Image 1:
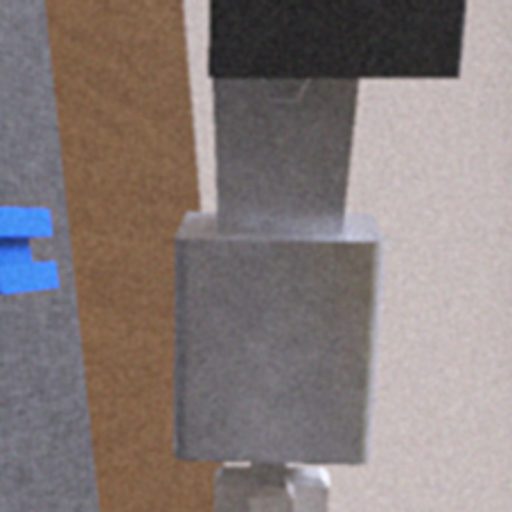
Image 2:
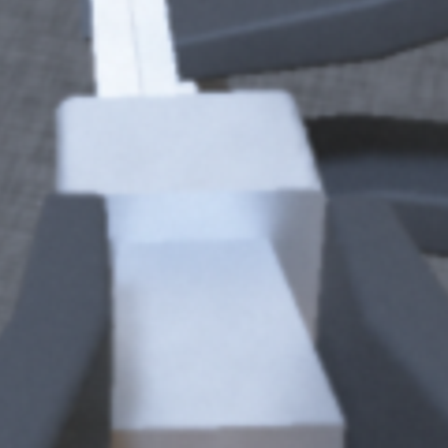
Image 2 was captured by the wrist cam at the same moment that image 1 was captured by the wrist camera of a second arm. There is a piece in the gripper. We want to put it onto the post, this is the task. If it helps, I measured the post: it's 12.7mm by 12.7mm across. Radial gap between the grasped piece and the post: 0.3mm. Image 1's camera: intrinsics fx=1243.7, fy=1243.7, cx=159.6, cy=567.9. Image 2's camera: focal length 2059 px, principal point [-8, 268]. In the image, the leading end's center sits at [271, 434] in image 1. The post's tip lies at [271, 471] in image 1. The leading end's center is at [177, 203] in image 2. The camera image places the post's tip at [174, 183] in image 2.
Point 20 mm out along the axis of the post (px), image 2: [188, 275]
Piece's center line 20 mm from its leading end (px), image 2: [190, 299]
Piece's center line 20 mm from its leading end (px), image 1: [278, 250]
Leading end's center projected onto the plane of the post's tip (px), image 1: [270, 471]
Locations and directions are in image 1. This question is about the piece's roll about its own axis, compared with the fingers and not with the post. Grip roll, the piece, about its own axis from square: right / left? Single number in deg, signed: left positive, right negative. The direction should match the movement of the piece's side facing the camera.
-2.7
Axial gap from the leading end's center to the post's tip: 4.2 mm
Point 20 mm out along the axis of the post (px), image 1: [278, 291]
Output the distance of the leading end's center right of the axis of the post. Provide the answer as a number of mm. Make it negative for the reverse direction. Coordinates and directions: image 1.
-0.2
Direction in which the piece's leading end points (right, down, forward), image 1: [0.00, 0.92, 0.39]
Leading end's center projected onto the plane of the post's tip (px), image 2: [174, 185]
